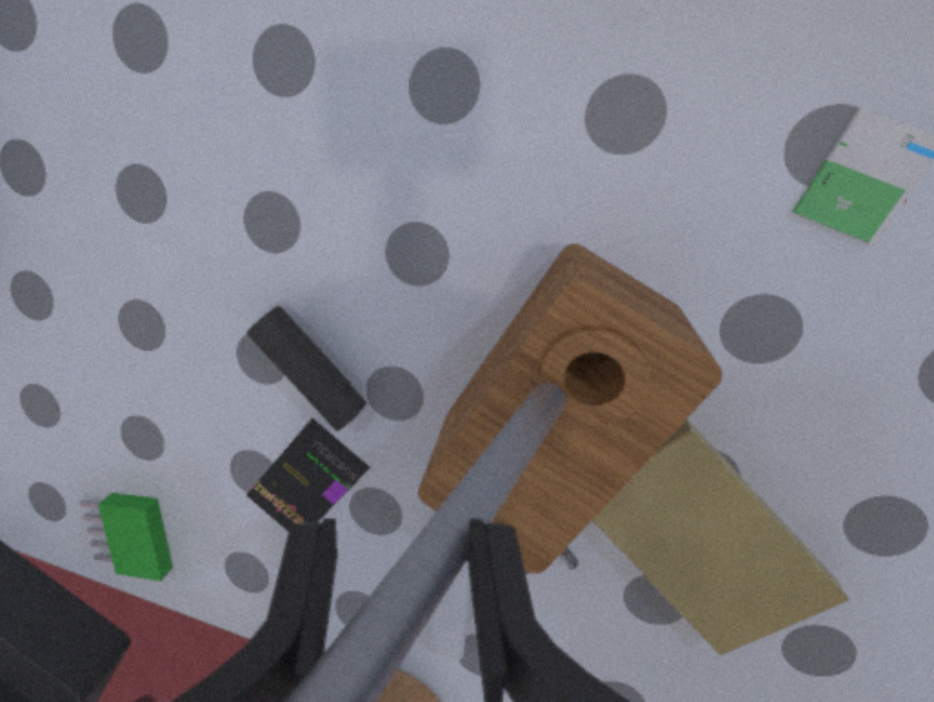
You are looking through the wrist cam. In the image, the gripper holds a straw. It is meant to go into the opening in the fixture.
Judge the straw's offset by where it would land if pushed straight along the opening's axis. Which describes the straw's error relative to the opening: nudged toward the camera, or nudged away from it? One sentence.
It's nudged away from the camera.
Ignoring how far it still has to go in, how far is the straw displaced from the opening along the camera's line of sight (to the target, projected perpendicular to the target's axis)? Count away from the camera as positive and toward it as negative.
+5 mm
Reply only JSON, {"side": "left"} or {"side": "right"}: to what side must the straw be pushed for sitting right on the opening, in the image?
{"side": "right"}
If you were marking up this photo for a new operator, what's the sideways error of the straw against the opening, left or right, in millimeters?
Left, 12 mm
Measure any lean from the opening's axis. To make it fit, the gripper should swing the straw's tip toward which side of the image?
Left
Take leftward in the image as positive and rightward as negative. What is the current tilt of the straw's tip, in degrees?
-16°
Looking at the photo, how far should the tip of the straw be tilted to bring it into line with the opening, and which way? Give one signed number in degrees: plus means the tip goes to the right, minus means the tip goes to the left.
-16°
